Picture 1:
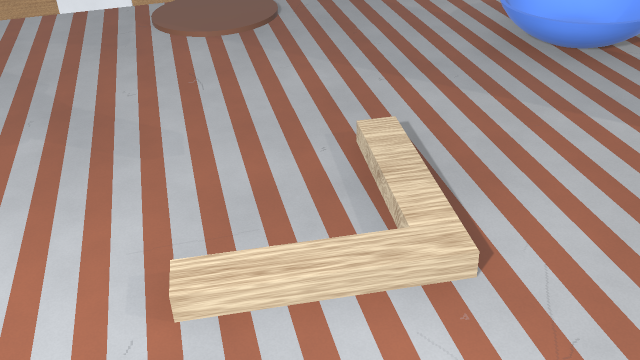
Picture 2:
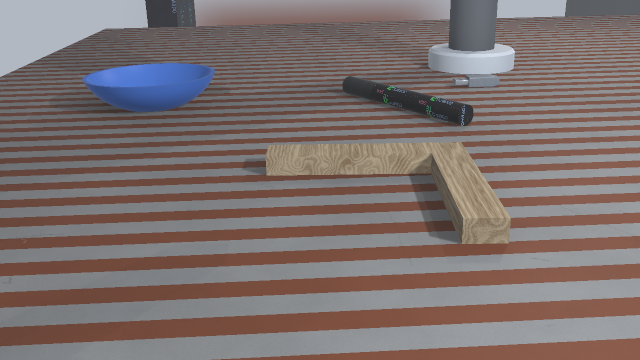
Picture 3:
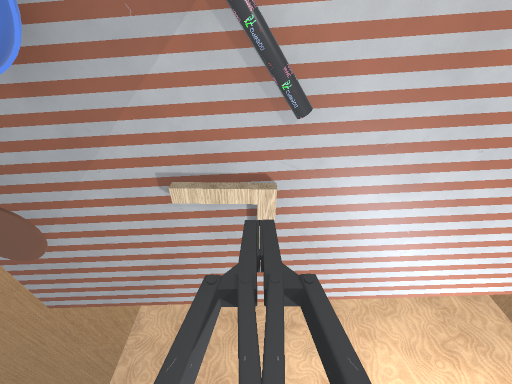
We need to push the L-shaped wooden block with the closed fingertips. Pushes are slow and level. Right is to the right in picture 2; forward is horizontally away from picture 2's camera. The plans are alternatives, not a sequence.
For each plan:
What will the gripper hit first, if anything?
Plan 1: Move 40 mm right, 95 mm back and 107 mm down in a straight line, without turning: Nothing
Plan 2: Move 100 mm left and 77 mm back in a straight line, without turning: Nothing
